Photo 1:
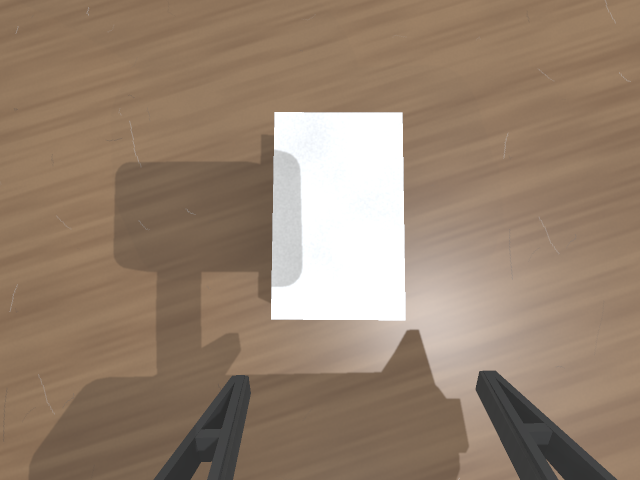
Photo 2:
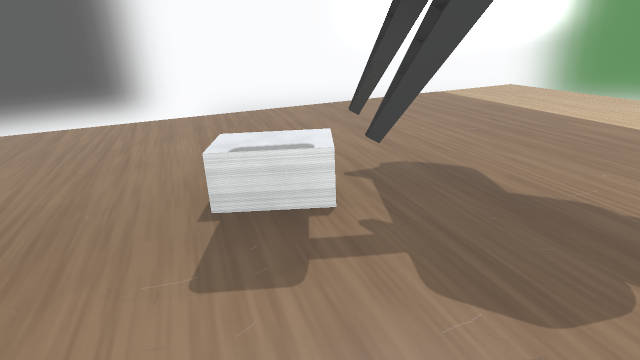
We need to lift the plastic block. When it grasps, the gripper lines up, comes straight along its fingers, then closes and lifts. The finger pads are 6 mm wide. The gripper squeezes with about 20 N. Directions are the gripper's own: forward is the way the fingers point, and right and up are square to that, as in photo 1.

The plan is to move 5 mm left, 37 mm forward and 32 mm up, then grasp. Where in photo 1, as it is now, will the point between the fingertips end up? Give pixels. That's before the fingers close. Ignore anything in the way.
(335, 213)

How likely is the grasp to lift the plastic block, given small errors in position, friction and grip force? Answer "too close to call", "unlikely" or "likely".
likely

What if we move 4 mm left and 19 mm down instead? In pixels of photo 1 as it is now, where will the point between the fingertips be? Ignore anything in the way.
(346, 432)
